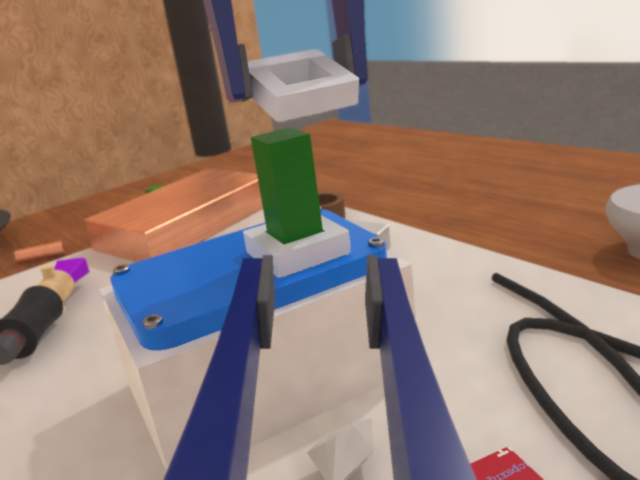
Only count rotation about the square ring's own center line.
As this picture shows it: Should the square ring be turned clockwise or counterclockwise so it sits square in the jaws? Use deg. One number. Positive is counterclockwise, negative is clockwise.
-11
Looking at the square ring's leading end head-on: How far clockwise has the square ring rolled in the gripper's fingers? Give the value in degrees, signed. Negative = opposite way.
11
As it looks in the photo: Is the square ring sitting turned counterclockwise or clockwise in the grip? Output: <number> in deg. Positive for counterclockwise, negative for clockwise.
11
